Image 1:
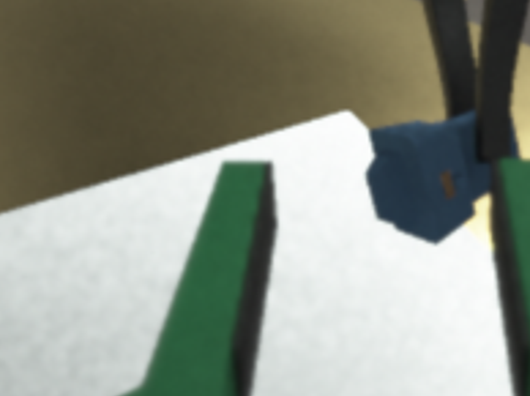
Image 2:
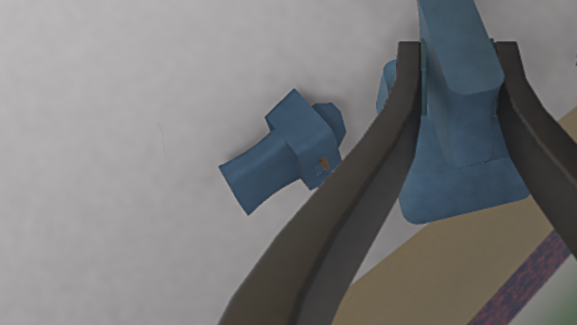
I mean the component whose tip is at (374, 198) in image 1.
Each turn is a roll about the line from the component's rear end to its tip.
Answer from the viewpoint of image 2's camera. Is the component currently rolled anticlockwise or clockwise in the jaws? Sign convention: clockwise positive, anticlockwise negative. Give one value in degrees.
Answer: -14

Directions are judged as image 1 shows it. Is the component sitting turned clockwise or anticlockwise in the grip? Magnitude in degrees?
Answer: Clockwise, 14°

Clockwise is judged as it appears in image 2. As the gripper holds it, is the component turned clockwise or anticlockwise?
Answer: Anticlockwise

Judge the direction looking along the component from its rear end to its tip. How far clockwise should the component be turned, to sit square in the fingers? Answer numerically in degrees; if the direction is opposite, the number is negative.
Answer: 14
